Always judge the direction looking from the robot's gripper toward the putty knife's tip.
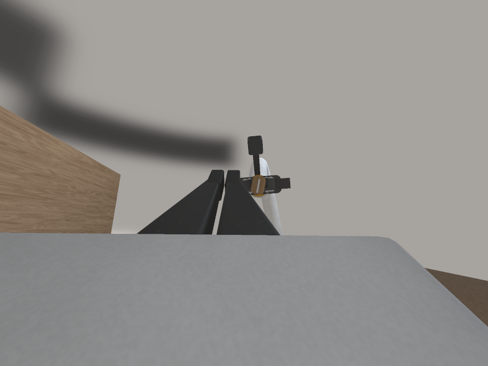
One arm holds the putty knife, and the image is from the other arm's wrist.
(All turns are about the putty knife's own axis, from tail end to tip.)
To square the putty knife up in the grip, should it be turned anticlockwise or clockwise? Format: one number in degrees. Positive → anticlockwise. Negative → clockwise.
-15
